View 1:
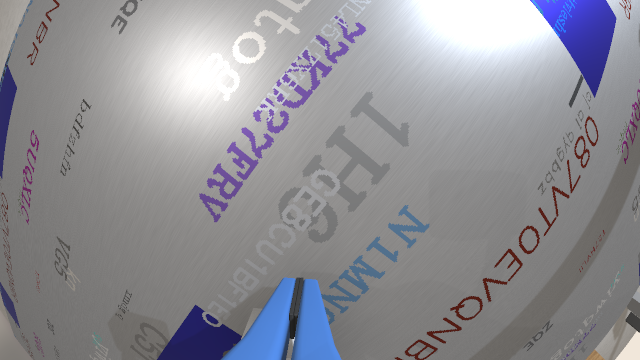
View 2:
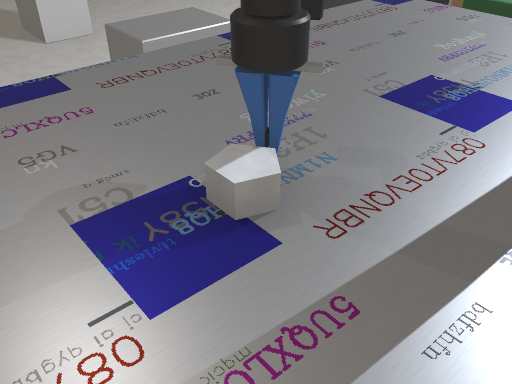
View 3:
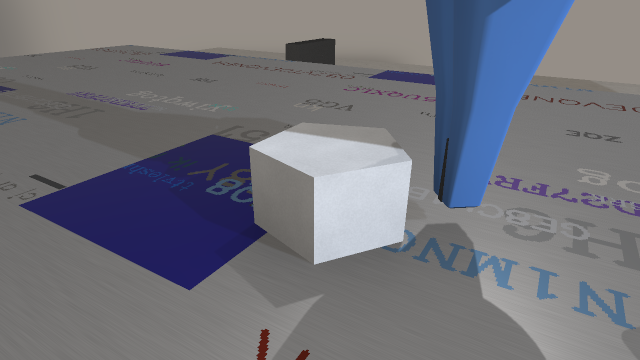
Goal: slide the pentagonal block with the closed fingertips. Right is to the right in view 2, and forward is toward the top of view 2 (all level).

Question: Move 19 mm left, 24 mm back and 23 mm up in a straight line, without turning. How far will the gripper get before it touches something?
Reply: About 25 mm
